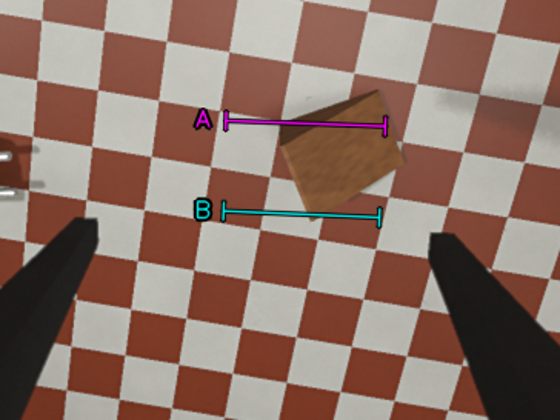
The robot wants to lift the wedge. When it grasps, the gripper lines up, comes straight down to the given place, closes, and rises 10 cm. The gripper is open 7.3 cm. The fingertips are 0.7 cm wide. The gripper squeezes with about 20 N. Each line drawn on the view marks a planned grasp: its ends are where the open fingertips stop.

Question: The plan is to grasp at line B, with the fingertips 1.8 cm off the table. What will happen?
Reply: It slips out as the fingers close.
